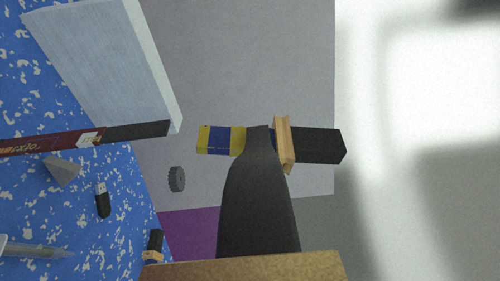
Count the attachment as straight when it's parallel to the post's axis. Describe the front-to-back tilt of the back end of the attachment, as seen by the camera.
Leaning away from the camera
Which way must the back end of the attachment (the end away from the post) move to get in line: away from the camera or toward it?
Toward it
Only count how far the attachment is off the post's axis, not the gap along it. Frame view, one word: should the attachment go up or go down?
up
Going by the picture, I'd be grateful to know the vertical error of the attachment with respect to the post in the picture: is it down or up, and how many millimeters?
Down, 10.2 mm
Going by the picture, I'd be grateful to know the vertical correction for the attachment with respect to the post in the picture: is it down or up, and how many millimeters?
Up, 10.2 mm
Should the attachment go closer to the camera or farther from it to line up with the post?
Farther
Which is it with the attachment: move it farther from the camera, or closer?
Move it farther from the camera, 11.2 mm.
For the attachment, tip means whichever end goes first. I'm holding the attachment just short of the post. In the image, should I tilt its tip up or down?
Down
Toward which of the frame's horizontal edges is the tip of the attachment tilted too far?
Toward the top edge
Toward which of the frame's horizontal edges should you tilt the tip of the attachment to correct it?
Toward the bottom edge
